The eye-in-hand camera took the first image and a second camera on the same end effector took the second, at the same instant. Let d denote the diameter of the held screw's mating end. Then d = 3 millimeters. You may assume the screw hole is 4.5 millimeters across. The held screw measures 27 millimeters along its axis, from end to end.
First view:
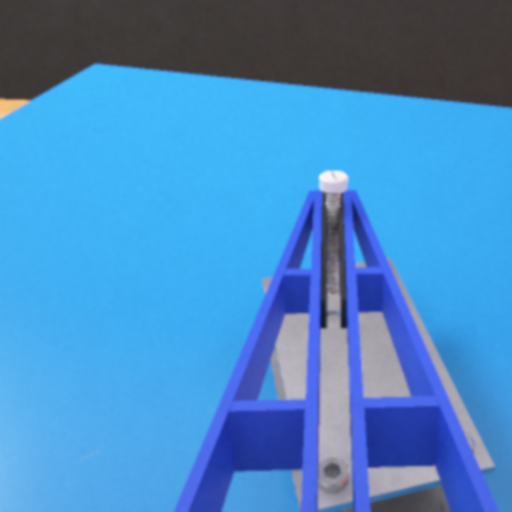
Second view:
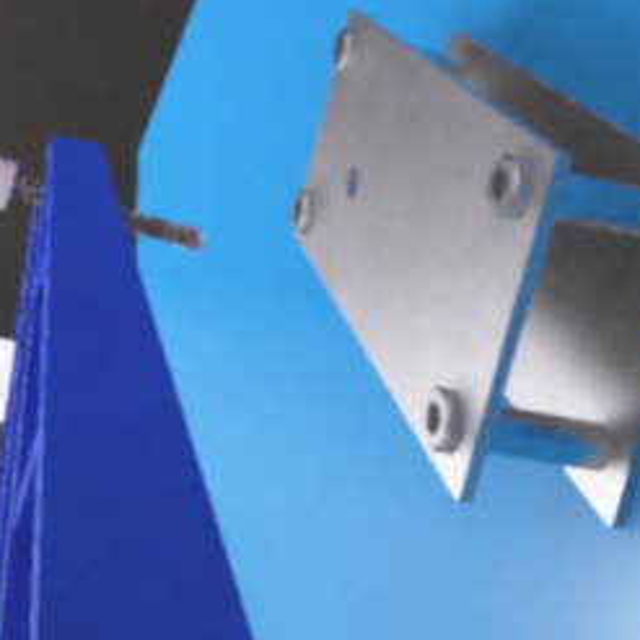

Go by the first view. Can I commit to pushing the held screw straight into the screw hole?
No. Tilt the held screw's rear end 7° closer to the camera, pivoting on its tip. Shift the held screw 21 mm farther from the camera. Then guide it straight in.
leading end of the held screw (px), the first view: (331, 292)
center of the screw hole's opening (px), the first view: (333, 316)
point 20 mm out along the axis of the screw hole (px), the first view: (332, 250)
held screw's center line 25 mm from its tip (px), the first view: (333, 183)
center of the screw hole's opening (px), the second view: (352, 182)
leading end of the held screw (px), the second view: (200, 241)
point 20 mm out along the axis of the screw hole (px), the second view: (216, 155)
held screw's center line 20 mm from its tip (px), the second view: (43, 195)
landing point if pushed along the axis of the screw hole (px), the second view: (391, 277)
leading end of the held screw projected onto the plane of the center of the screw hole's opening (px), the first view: (332, 381)
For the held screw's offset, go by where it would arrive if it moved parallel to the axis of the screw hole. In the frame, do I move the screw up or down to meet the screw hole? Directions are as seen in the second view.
up
